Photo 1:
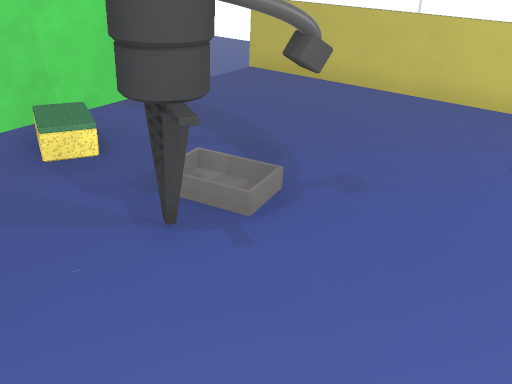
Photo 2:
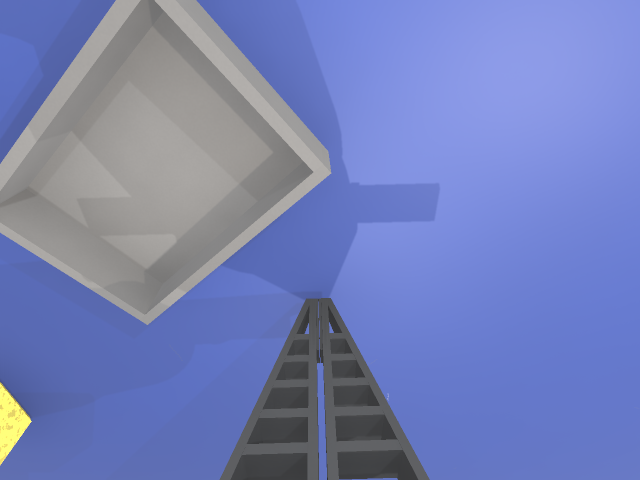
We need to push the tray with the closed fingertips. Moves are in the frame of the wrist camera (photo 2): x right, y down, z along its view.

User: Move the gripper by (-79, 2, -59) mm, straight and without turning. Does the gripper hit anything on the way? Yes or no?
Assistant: No

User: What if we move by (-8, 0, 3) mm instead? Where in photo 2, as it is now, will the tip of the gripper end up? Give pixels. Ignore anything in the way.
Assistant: (302, 303)
